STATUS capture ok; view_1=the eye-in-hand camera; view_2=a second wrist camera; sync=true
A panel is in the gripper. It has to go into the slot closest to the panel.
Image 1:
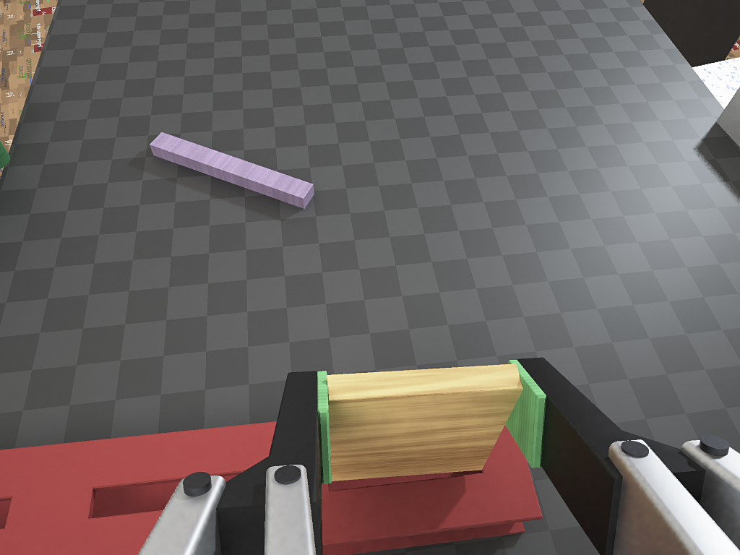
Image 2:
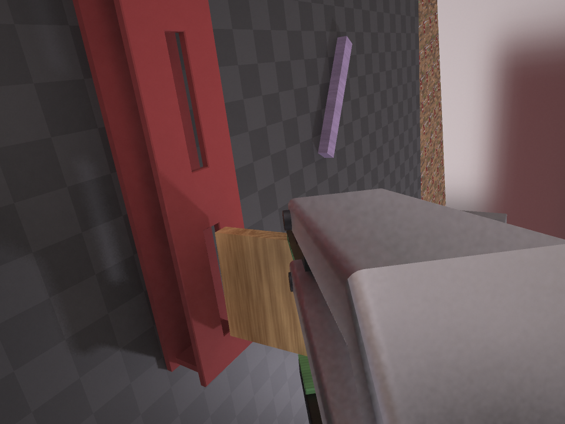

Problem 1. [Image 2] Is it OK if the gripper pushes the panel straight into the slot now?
No. Swing the panel's tail end 2° toward the bottom of the picture and 4° to the near side, pivoting on its leading end. Turn it 2° counterclockwise, as seen from its tail end. Then push it straight in.
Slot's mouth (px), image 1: (404, 467)
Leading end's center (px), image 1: (406, 464)
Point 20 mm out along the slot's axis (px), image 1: (411, 447)
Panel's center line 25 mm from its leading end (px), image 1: (413, 430)
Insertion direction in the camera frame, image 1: [-0.03, 0.57, 0.82]
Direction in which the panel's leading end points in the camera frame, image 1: [-0.03, 0.64, 0.77]
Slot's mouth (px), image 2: (221, 280)
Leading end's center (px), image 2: (227, 282)
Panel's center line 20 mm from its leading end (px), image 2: (269, 290)
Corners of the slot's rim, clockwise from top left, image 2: (203, 230), (218, 223), (237, 324), (224, 335)
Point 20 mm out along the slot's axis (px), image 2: (259, 289)
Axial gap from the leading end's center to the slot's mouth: 3.5 mm
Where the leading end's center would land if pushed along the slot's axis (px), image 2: (221, 281)
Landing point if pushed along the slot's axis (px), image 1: (405, 468)
